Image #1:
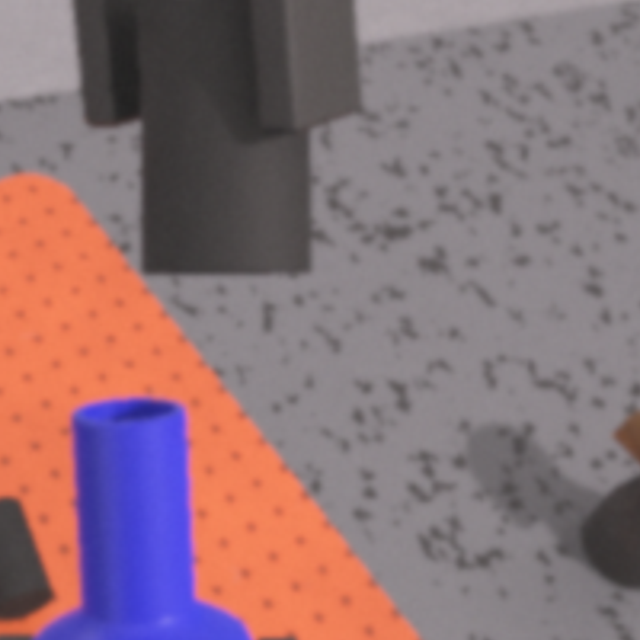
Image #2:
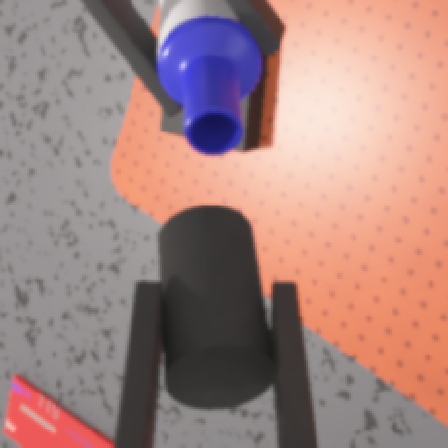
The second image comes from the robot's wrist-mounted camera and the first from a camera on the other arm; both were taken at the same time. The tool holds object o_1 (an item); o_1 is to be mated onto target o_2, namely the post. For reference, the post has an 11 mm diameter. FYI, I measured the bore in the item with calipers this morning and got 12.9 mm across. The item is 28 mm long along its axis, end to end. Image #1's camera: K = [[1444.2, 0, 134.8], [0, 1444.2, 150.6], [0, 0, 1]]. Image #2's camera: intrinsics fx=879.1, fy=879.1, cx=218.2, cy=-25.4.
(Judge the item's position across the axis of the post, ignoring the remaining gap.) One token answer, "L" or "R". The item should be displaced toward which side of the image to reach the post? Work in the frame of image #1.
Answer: L
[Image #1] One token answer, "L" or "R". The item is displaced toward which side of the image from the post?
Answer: R
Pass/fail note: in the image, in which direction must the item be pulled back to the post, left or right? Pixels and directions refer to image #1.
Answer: Left
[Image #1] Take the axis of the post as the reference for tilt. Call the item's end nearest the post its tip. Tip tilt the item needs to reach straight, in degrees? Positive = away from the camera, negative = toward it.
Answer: +8°
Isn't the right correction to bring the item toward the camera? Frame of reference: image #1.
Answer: Yes
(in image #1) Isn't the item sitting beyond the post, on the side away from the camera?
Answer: Yes
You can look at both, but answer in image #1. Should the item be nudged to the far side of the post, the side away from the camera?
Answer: No
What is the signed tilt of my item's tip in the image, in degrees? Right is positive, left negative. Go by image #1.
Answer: -3°
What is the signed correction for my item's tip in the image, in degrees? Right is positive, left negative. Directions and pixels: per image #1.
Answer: 3°
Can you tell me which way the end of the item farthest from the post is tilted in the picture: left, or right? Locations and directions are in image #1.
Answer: Right
